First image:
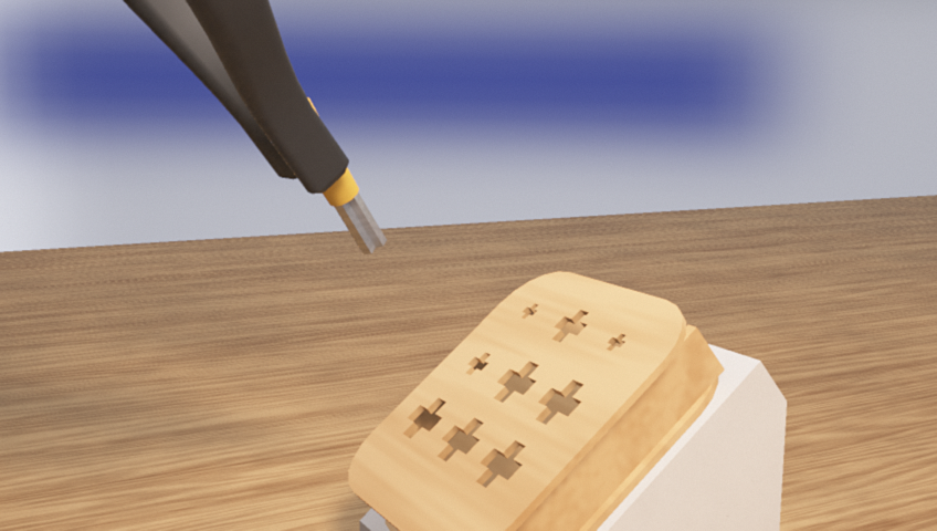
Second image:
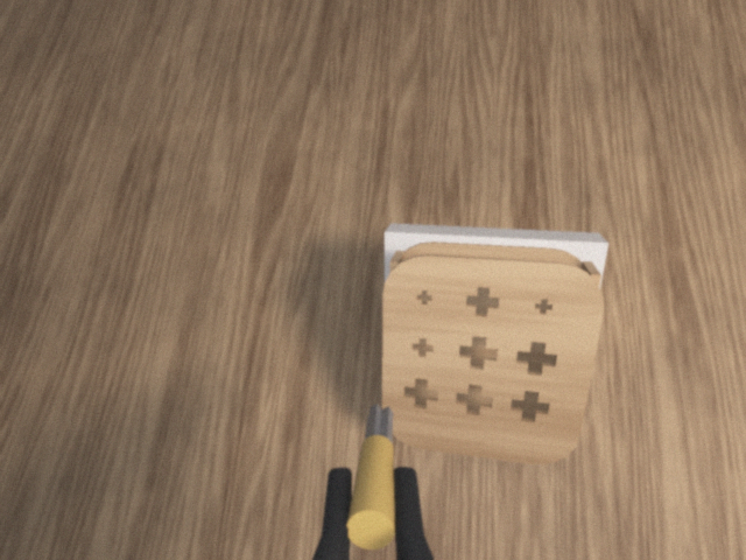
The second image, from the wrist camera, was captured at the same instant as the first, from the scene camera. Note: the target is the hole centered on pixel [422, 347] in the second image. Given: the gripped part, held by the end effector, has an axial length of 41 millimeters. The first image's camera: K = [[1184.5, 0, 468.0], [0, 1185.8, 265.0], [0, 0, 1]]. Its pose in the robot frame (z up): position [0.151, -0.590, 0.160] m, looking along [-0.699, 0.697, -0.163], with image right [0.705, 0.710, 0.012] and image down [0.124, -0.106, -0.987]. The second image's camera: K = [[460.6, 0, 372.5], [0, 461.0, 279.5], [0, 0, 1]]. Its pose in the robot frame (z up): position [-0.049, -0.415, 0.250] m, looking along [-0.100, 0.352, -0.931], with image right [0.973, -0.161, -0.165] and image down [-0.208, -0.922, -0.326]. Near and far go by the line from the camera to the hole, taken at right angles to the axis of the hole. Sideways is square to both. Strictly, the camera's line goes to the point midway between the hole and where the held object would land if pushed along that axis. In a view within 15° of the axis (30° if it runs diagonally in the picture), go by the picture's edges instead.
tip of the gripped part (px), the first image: (373, 245)
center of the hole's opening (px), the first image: (478, 363)
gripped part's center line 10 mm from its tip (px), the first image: (354, 213)
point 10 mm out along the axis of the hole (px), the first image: (456, 336)
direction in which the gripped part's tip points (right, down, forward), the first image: [0.42, 0.75, 0.52]
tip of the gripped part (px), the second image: (380, 414)
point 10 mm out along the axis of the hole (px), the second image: (419, 362)
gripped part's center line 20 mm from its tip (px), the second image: (376, 461)
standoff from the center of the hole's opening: 40 mm
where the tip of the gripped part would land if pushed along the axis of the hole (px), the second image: (402, 346)
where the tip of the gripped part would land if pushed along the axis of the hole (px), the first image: (464, 357)
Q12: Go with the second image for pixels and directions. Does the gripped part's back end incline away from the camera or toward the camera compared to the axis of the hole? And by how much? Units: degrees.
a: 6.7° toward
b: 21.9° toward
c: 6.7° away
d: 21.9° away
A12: a
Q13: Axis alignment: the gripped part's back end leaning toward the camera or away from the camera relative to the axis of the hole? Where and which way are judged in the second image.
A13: toward
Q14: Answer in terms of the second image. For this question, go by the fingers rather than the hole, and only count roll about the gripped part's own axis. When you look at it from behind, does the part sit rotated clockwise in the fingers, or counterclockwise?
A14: counterclockwise
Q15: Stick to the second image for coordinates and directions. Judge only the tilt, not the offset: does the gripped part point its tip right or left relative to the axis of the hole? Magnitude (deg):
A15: 7.3° left
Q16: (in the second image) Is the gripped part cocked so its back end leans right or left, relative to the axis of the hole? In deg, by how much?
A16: 7.3° right
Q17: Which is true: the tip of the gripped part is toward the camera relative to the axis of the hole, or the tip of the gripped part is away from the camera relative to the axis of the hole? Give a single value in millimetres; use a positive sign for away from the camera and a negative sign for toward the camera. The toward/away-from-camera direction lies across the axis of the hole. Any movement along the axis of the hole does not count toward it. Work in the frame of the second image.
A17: 2
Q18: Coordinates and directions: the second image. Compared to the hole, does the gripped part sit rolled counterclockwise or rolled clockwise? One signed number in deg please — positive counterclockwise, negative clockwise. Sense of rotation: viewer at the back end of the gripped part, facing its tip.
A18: 31.9
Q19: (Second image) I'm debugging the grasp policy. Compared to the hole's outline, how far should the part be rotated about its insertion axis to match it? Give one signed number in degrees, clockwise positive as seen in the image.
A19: 31.9°
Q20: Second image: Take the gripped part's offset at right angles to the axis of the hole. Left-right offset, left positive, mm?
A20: 7 mm
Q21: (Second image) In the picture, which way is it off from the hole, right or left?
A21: left
